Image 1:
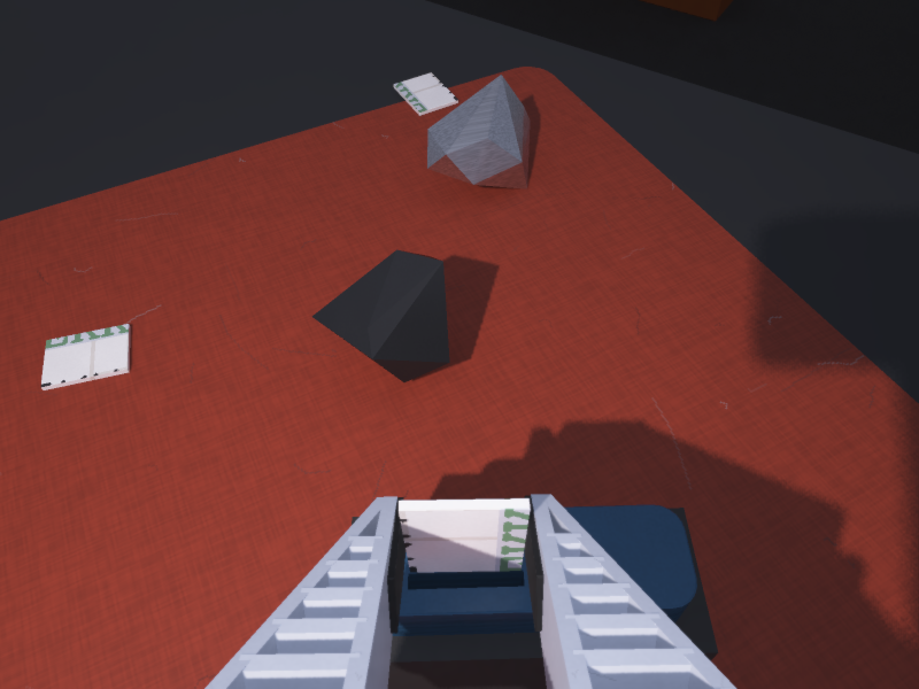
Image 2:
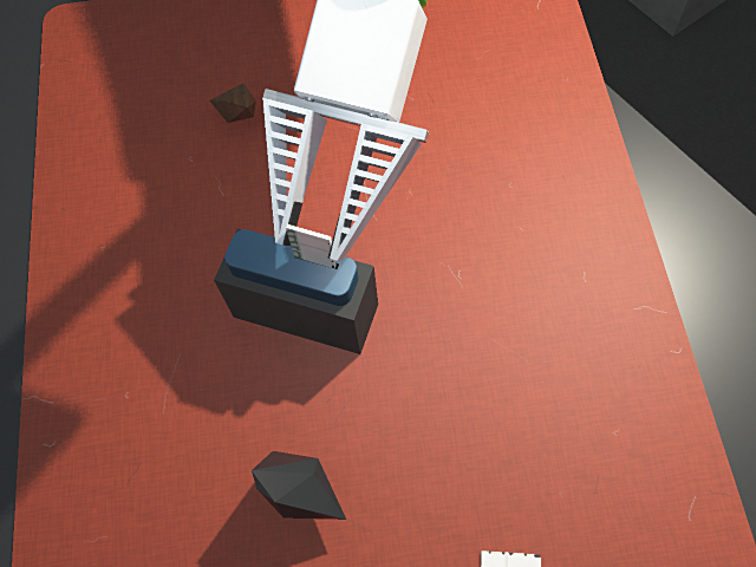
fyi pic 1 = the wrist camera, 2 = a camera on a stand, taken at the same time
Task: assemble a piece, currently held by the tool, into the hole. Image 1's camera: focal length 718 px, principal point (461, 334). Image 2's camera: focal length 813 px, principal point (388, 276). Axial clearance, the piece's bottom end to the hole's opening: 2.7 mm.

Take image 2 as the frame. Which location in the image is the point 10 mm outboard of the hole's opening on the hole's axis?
(314, 252)

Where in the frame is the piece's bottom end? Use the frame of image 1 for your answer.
(465, 567)

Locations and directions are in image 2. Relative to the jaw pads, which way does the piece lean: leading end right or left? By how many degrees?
0°

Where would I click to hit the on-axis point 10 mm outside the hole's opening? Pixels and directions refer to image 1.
(465, 562)

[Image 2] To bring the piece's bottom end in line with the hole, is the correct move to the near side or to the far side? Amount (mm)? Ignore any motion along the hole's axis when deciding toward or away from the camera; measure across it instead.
2 mm to the far side

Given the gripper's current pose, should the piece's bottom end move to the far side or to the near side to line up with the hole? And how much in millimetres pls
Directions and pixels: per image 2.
2 mm to the far side

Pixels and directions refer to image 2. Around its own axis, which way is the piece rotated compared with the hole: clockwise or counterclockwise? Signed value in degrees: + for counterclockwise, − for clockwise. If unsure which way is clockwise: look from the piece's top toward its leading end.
-1

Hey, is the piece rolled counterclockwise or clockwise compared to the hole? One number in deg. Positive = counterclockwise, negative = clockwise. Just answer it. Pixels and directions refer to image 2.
-1

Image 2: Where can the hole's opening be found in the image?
(316, 260)

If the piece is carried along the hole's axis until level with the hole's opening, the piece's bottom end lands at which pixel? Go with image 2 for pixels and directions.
(315, 263)

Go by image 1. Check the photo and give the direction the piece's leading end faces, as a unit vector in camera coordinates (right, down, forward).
[0.01, 0.62, 0.79]

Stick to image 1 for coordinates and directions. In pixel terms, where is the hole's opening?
(466, 579)

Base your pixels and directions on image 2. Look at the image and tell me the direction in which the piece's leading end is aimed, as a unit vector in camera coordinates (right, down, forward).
[0.03, 0.45, 0.89]

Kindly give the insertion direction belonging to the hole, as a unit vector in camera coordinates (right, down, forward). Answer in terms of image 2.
[0.04, 0.43, 0.90]

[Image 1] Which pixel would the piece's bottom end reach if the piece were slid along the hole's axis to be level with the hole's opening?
(465, 571)

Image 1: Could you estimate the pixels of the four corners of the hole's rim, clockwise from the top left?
(408, 573), (523, 570), (524, 586), (407, 589)

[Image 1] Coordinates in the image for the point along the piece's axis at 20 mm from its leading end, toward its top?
(464, 530)

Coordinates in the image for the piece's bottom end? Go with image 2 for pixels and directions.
(315, 261)
